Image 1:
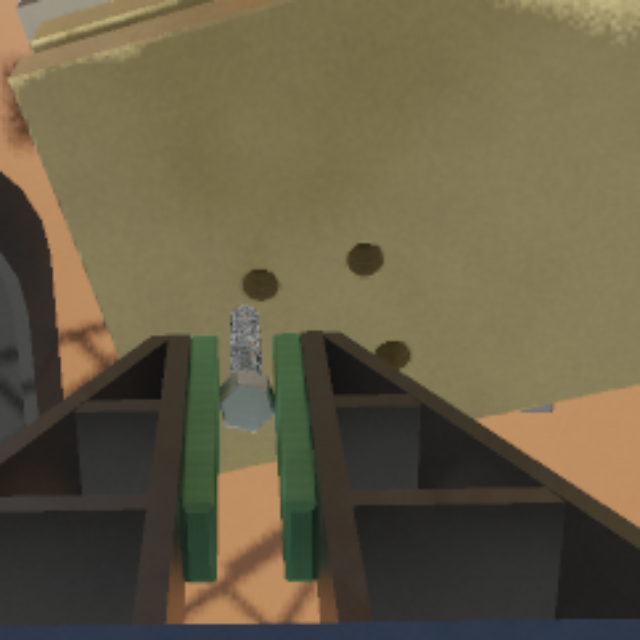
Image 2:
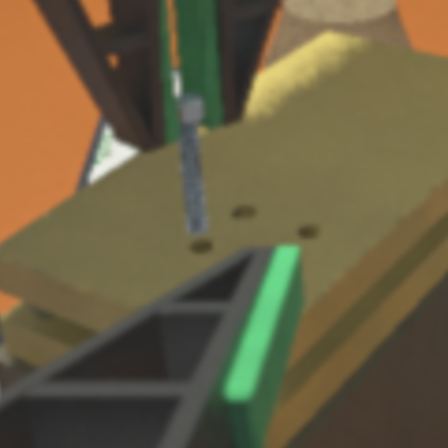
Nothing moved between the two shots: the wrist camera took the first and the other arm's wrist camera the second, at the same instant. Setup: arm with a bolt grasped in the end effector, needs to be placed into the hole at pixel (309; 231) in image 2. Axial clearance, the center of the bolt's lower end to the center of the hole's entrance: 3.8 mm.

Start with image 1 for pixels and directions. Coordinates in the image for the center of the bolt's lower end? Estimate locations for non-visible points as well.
(244, 318)
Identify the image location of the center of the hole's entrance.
(392, 357)
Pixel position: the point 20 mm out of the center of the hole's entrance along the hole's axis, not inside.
(402, 467)
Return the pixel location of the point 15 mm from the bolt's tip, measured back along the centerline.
(246, 384)
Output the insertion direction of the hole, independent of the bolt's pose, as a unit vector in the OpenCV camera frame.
[0.09, -0.51, 0.86]
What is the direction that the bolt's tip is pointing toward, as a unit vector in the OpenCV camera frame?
[0.03, -0.43, 0.90]
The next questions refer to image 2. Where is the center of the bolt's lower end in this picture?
(197, 230)
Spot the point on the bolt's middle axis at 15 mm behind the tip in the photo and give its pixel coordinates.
(188, 131)
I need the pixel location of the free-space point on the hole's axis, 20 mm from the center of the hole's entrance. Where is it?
(304, 107)
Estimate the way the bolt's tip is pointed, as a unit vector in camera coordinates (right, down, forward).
[0.00, 0.90, 0.44]
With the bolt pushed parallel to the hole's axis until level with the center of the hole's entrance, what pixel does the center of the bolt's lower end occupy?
(199, 253)
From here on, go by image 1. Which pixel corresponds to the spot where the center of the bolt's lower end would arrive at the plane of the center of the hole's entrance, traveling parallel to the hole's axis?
(246, 300)
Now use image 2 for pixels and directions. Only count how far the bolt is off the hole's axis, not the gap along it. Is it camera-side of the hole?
Yes.
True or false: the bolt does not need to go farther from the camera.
False
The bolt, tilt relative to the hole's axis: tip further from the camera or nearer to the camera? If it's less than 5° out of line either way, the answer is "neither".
Nearer
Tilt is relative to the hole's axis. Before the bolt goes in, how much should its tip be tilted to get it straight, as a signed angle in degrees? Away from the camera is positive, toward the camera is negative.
+6.3°
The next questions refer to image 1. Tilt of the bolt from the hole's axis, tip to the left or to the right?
Left
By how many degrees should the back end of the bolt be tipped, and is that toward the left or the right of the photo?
3.4°, toward the left.
